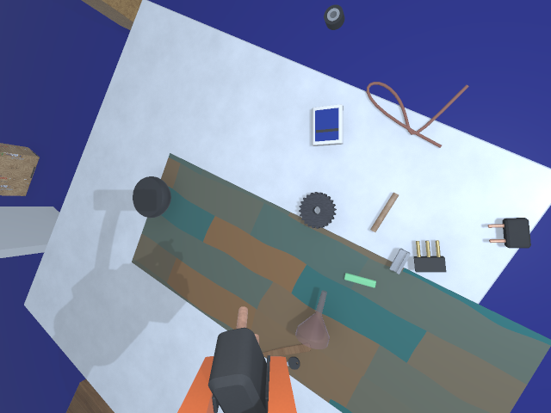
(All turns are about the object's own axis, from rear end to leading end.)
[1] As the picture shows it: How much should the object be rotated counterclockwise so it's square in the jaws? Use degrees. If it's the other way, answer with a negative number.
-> -14
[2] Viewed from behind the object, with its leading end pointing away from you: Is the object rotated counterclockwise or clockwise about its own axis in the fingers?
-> counterclockwise
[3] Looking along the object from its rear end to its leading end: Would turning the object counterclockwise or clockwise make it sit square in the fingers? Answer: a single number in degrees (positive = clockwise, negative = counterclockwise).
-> 14
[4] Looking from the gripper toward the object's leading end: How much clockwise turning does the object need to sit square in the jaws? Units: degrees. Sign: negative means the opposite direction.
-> 14
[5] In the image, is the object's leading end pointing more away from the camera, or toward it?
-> away
